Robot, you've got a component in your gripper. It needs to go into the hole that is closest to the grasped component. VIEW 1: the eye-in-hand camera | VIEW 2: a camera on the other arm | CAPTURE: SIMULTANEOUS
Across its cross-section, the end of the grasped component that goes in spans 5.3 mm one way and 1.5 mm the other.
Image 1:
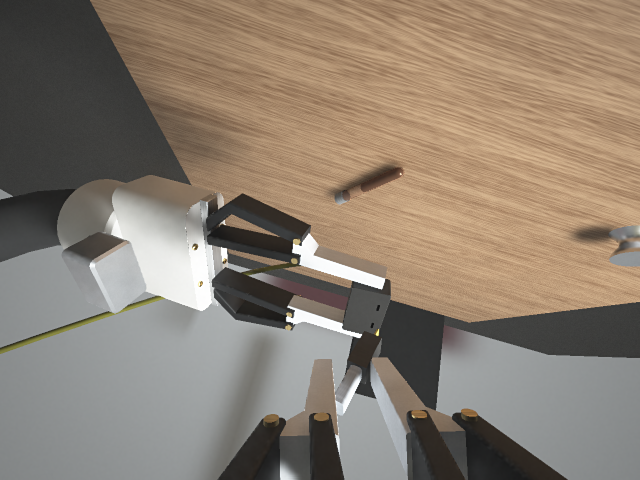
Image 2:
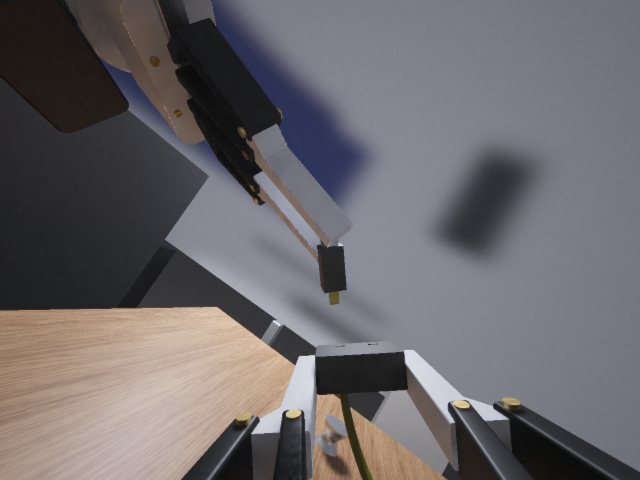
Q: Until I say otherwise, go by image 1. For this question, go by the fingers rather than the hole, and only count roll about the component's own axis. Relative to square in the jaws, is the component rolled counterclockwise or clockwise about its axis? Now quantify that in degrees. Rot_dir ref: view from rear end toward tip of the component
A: Hard to tell from this view: probably between 11° clockwise and 17° counterclockwise. A closer look or another angle would help.
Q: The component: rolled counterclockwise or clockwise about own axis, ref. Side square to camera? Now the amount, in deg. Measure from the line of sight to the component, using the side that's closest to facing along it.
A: Can't tell exactly from this view: probably between 5° counterclockwise and 44° counterclockwise. A closer look or another angle would help.
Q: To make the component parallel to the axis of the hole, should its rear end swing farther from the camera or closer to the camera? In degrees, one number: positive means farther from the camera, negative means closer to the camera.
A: 6
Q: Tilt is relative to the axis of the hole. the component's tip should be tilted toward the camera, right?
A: yes
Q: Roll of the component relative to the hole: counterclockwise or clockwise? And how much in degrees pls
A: Can't tell exactly from this view: probably between 1° counterclockwise and 30° counterclockwise. A closer look or another angle would help.
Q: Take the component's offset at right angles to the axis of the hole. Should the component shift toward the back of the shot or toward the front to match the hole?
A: Toward the back
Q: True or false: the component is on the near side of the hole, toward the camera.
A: True
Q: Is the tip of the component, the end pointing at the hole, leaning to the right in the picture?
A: Yes
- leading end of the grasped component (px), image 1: (377, 332)
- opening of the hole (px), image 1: (378, 307)
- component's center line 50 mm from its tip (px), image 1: (339, 403)
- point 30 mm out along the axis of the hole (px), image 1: (376, 345)
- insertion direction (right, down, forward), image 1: [0.19, -0.52, 0.84]
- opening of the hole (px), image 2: (340, 346)
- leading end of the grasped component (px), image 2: (334, 303)
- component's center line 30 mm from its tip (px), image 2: (330, 248)
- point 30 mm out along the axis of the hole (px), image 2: (336, 287)
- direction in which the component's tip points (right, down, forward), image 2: [0.09, 0.98, 0.19]
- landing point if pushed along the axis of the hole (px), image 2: (337, 346)
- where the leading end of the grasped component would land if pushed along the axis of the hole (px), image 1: (378, 306)
